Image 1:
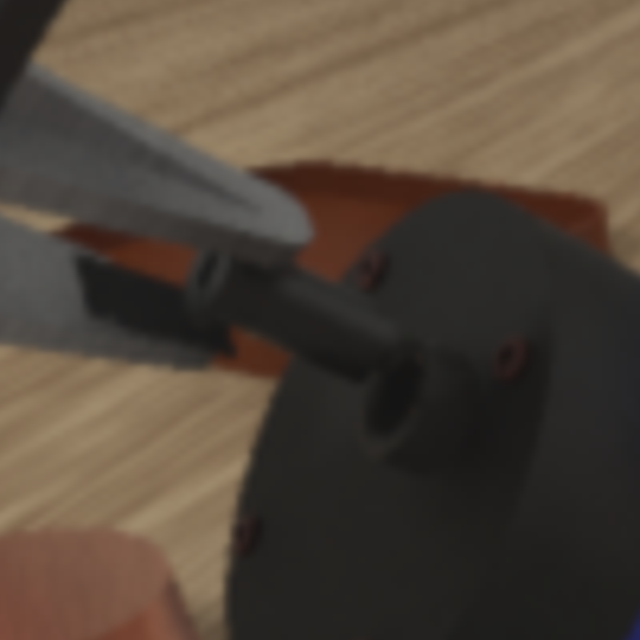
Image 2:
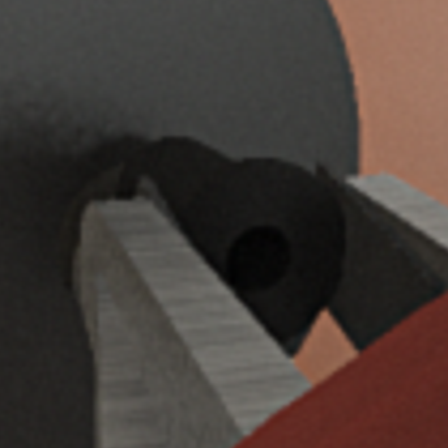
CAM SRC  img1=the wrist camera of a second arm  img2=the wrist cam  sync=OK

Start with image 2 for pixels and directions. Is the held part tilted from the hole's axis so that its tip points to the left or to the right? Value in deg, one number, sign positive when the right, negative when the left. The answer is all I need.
1
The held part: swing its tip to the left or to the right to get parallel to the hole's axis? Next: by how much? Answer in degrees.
1° left
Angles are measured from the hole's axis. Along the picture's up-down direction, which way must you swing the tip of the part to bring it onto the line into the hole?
Upward
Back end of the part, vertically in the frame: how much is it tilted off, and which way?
4°, up
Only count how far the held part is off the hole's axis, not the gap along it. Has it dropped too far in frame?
No
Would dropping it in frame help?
Yes
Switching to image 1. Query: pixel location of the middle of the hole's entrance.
[391, 395]
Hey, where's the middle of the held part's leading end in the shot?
[371, 346]
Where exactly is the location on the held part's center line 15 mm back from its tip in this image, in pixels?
[278, 302]
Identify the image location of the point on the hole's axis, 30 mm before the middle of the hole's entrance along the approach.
[199, 311]
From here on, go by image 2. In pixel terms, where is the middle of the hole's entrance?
[159, 265]
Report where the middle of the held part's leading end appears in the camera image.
[172, 193]
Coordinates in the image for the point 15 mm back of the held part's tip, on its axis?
[217, 228]
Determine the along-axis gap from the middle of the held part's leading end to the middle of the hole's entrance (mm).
2.5
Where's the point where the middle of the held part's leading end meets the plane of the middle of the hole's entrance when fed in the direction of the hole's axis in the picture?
[165, 186]
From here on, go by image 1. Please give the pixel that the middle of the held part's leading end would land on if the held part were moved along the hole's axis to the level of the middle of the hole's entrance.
[386, 353]
